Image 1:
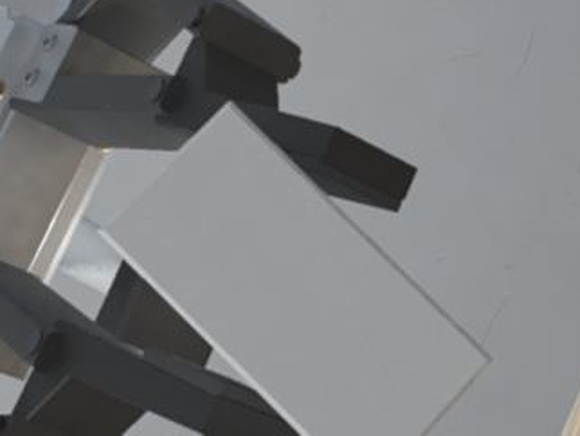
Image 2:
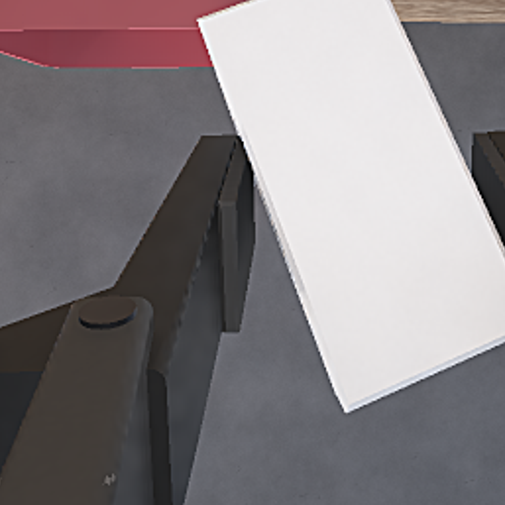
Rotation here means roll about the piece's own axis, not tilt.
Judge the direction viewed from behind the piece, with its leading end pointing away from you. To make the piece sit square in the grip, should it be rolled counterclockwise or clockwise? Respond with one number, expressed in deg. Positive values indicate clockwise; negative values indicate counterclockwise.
21.1
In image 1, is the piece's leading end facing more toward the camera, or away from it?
toward
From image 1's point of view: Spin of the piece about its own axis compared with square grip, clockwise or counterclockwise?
clockwise
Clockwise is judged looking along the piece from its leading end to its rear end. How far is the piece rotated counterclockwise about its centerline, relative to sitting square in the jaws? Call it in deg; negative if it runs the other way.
-21.1
